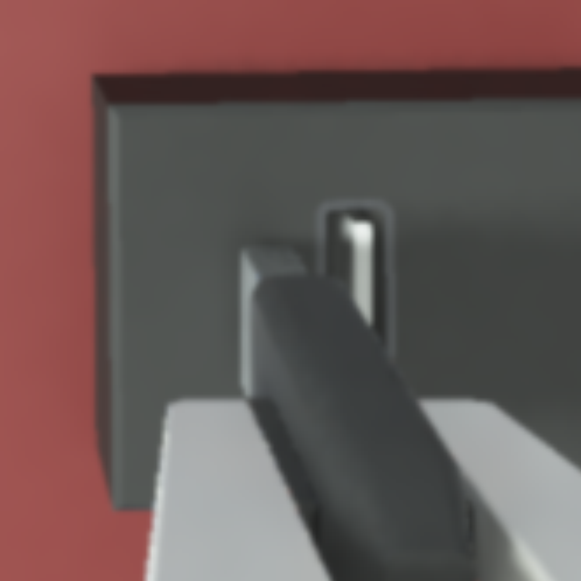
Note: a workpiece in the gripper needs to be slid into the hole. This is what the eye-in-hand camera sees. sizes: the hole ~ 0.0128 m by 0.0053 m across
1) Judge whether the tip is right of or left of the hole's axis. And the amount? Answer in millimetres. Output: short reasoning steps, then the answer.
Tip at x=267, y=315, hole at x=355, y=282
Gap along the axis ≈ 1.4 mm
Pushed straight in, it lands at x=263, y=309
Its miss has a component of 92.2 px left
Scale that way ≈ 11.38 px/mm
Offset = 92.2 / 11.38 = 8.1 mm
Final answer: 8.1 mm left
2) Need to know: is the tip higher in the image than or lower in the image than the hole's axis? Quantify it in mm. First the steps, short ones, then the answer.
Tip at x=267, y=315, hole at x=355, y=282
Gap along the axis ≈ 1.4 mm
Pushed straight in, it lands at x=263, y=309
Its miss has a component of 25.9 px down in the image
Scale that way ≈ 11.63 px/mm
Offset = 25.9 / 11.63 = 2.2 mm
Final answer: 2.2 mm lower
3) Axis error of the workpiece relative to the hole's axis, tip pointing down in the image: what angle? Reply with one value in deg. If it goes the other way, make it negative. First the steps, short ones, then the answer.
Tip at x=267, y=315
30 mm back along its center line: x=357, y=501
If it were straight, that would be at x=369, y=483
The difference has a component of 18.6 px down in the image
At about 15.18 px/mm, that's 18.6 / 15.18 = 1.2 mm
Its rear end leans asin(1.2 / 30) = 2° that way, so its tip points up in the image
Final answer: -2
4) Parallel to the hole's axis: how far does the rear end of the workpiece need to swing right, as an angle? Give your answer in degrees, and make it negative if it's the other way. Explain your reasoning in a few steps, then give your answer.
Tip at x=267, y=315
30 mm back along its center line: x=357, y=501
If it were straight, that would be at x=369, y=483
The difference has a component of 11.2 px left
At about 14.77 px/mm, that's 11.2 / 14.77 = 0.8 mm
Its rear end leans asin(0.8 / 30) = 2° that way, so its tip points right
Final answer: 2
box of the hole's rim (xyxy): [324, 208, 387, 357]
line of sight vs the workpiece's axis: 25°
